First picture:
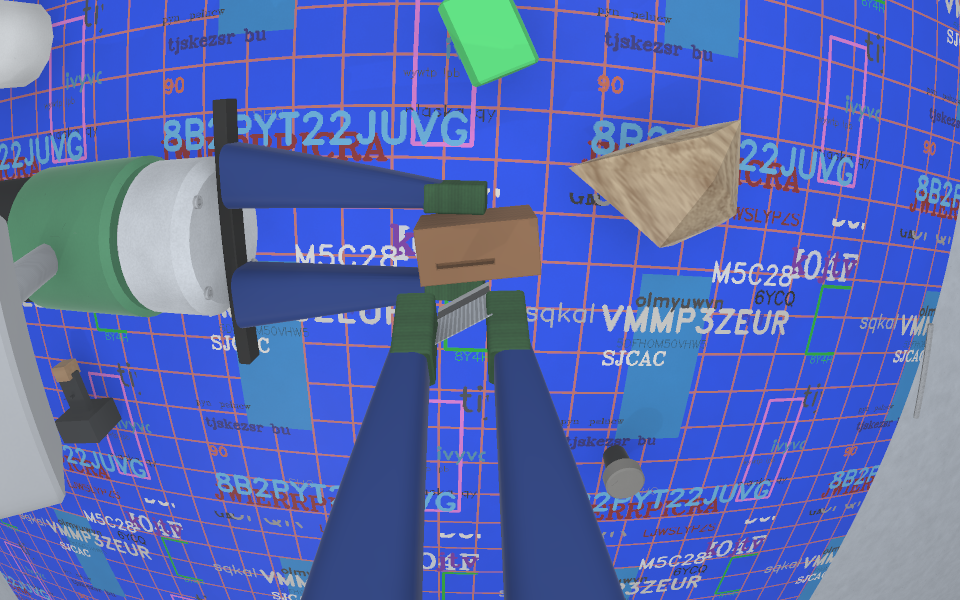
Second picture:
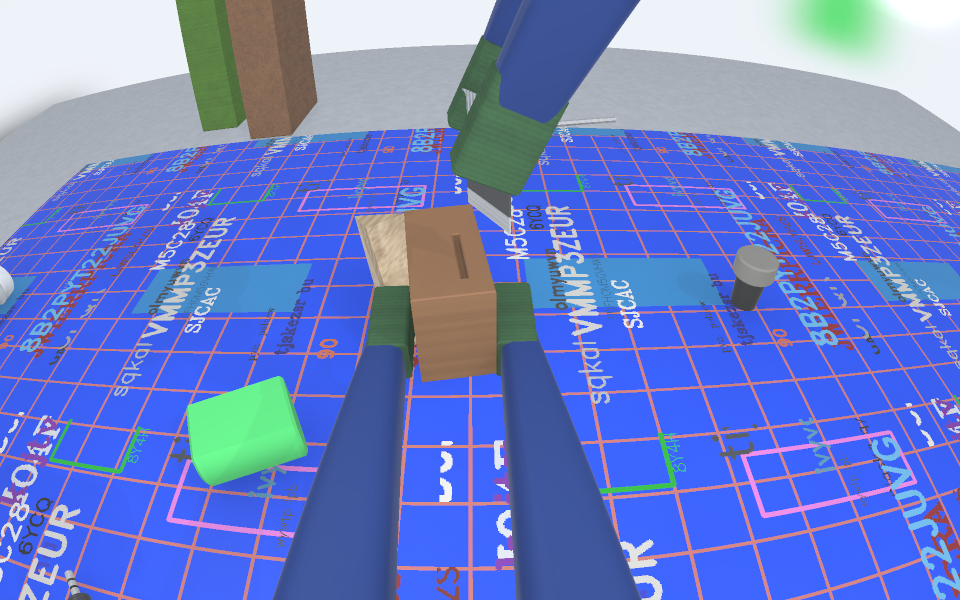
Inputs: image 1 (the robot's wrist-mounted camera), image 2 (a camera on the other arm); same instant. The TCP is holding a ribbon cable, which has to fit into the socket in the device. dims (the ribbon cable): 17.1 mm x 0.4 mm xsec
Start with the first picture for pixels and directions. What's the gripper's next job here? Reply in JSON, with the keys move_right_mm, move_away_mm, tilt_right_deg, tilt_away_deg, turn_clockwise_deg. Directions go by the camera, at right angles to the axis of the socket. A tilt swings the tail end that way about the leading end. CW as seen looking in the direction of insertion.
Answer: {"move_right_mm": 0.2, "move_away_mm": -6.9, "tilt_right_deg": 0, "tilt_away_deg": 1, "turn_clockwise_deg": 23}
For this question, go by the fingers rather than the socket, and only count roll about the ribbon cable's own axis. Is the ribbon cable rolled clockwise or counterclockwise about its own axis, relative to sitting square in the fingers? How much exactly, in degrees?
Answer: 27.5° counterclockwise
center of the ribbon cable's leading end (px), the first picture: x=463, y=295
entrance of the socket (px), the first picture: x=465, y=264
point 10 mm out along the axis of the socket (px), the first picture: x=465, y=273
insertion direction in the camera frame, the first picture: [-0.02, -0.33, 0.94]
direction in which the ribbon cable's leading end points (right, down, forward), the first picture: [-0.02, -0.32, 0.95]
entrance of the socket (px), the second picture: x=459, y=254
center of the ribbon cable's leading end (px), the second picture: x=488, y=216
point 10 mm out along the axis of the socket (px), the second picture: x=458, y=218
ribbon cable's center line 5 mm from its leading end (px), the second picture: x=487, y=197
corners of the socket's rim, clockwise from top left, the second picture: x=452, y=234, x=458, y=233, x=468, y=277, x=461, y=278
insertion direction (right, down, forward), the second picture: [0.02, 0.77, 0.64]
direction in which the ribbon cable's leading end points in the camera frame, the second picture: [0.04, 0.77, 0.64]
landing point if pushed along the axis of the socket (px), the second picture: x=489, y=254
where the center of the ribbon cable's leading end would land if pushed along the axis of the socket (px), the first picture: x=463, y=284
